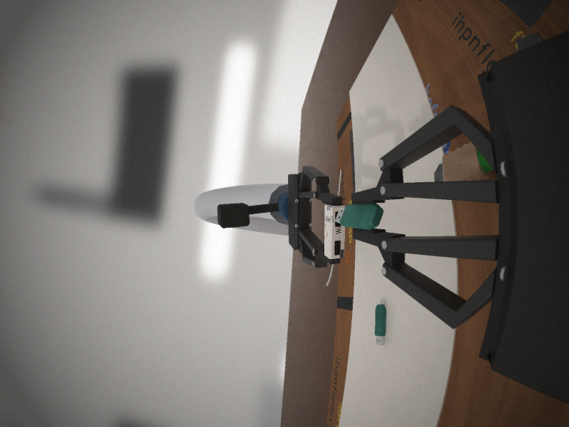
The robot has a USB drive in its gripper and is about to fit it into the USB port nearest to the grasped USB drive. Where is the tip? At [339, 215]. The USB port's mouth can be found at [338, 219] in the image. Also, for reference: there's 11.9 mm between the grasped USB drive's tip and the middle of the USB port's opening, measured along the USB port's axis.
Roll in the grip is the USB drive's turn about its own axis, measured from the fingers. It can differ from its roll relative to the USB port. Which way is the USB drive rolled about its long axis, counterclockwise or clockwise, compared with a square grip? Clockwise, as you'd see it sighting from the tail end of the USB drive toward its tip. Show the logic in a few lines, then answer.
Across its tip, its midline runs from [336, 222] to [342, 208]
Square in the fingers, that would run from [339, 222] to [339, 207]
So it's rolled about 27° clockwise
Final answer: clockwise
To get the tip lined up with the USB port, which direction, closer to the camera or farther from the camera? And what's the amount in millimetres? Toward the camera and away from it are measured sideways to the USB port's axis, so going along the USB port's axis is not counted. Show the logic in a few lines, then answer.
Tip at [339, 215], USB port at [338, 219]
Gap along the axis ≈ 11.9 mm
Pushed straight in, it lands at [333, 213]
Its miss has a component of 5.6 px closer to the camera
Scale that way ≈ 1.06 px/mm
Offset = 5.6 / 1.06 = 5.3 mm
Final answer: 5.3 mm farther
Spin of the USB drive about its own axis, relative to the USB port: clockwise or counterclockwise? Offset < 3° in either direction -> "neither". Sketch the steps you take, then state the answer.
Across its tip, its midline runs from [336, 222] to [342, 208]
Matched to the USB port, that would run from [339, 222] to [339, 207]
So it's rolled about 27° clockwise
Final answer: clockwise
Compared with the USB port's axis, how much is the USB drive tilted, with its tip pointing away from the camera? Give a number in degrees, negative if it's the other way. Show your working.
Tip at [339, 215]
50 mm back along its center line: [376, 216]
If it were straight, that would be at [371, 224]
The difference has a component of 1.9 px farther from the camera
At about 1.32 px/mm, that's 1.9 / 1.32 = 1.4 mm
Its tail end leans asin(1.4 / 50) = 2° that way, so its tip points closer to the camera
Final answer: -2
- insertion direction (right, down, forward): [-0.21, -0.09, 0.97]
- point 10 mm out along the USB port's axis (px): [342, 220]
